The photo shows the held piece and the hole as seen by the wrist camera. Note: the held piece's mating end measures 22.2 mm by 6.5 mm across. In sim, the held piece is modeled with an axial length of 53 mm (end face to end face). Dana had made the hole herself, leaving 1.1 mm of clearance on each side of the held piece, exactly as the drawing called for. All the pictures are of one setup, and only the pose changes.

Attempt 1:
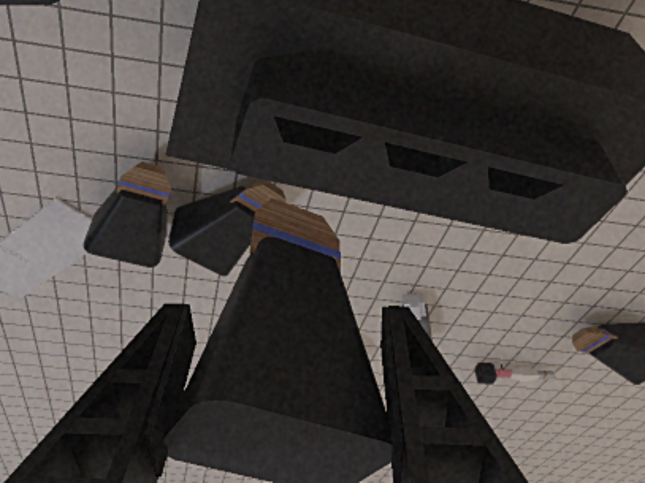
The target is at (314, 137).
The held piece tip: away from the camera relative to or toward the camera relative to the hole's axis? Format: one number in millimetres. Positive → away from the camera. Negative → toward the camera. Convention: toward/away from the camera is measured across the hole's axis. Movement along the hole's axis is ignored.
+2

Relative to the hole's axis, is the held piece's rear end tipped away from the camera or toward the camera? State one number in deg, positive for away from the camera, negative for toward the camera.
-2

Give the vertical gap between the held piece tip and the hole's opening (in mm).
24 mm

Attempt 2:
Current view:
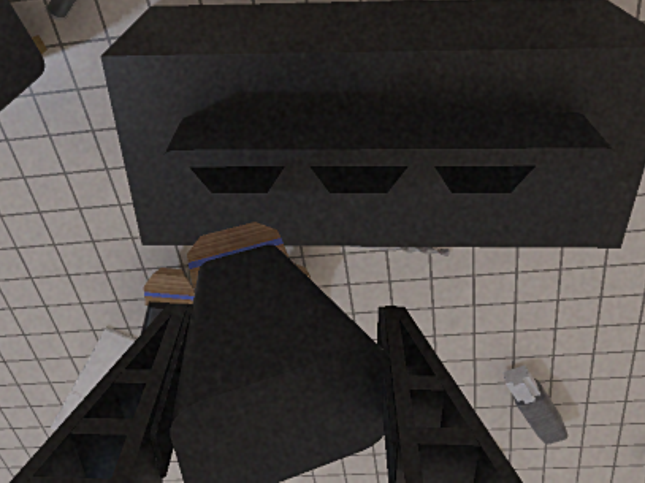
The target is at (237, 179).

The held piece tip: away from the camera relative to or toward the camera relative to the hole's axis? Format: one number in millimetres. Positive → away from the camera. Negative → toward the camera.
+7

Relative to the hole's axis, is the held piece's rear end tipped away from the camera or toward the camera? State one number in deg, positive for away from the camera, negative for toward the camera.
-8

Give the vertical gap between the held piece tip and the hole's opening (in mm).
14 mm

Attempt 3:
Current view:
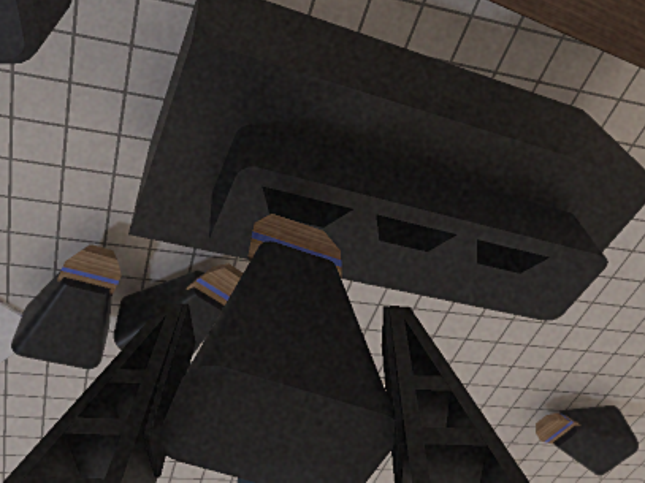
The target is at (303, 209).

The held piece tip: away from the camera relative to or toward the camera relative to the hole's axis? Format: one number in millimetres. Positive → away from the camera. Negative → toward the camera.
0

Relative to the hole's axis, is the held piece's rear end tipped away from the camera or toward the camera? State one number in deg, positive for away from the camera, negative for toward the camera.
-5

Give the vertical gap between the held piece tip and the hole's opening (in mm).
6 mm

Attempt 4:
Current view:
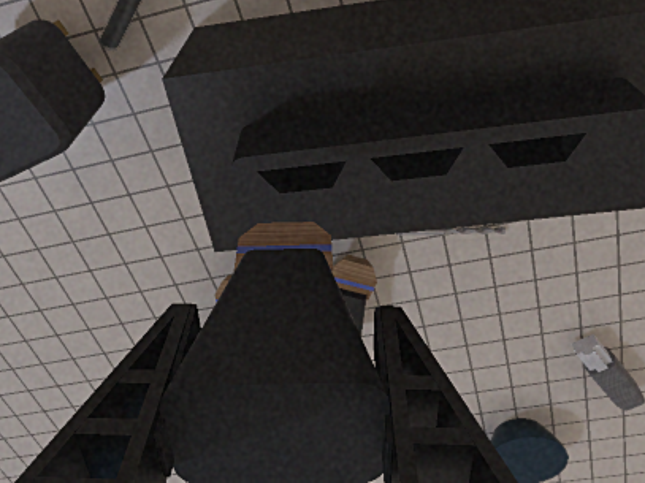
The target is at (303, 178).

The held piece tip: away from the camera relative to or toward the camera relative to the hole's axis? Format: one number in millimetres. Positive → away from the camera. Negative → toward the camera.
+1

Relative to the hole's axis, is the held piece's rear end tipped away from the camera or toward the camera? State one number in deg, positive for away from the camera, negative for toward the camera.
0

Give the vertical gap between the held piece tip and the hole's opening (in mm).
21 mm

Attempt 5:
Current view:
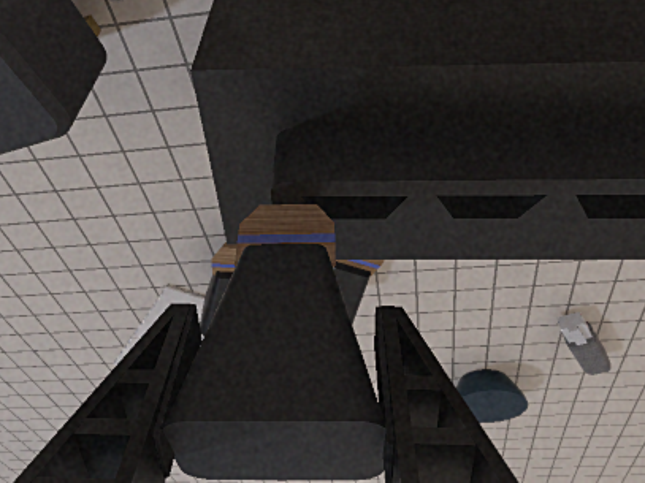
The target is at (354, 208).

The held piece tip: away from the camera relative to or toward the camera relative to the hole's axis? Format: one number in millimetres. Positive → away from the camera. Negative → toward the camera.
+1

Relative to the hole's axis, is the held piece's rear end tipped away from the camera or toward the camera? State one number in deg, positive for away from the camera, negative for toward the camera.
+1

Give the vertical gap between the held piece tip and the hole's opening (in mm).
0 mm

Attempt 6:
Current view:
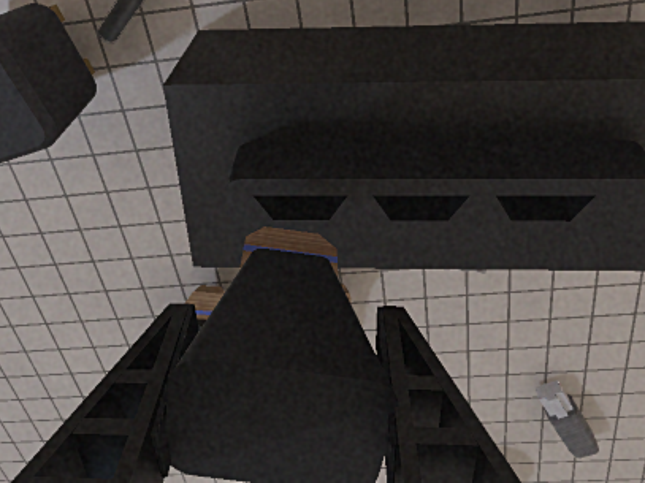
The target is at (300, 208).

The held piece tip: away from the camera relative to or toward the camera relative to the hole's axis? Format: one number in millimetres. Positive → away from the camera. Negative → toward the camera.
0

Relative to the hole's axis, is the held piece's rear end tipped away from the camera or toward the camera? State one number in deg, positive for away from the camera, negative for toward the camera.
-5

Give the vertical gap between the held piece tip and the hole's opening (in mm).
12 mm

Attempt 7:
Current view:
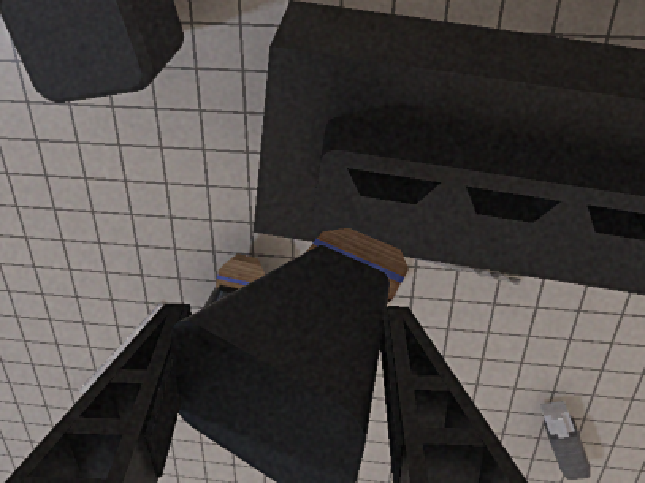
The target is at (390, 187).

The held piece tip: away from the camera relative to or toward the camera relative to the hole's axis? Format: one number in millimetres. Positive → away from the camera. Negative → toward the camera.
+3

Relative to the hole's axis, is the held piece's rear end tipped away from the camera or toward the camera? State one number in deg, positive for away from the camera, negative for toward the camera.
-6

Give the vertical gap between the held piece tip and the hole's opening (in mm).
20 mm
